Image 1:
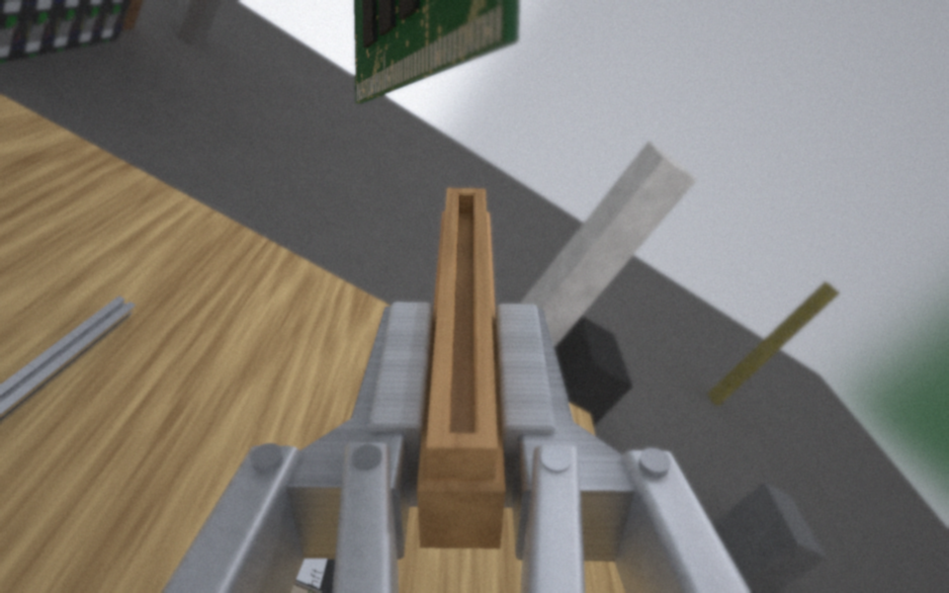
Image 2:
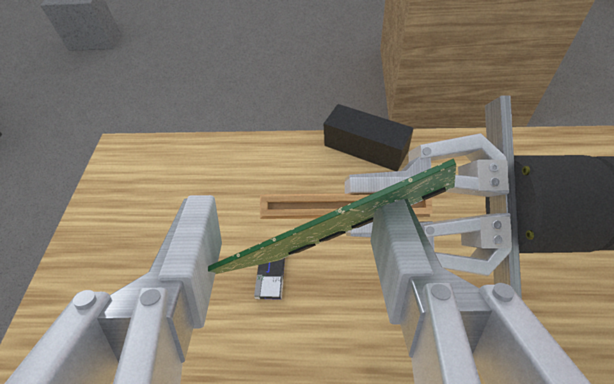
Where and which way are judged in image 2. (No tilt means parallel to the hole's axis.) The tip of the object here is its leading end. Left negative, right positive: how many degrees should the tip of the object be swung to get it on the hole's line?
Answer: -22°
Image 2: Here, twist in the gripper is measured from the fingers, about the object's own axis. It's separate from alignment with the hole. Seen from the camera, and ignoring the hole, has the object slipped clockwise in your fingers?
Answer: No
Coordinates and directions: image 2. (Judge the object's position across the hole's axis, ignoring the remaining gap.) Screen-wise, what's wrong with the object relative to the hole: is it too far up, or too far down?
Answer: It's too far down on the screen.
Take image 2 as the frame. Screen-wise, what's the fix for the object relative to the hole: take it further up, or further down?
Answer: Take it further up on the screen.
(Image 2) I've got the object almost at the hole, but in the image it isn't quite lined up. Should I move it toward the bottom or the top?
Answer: top
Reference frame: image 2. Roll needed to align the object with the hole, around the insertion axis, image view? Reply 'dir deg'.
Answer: cw 22
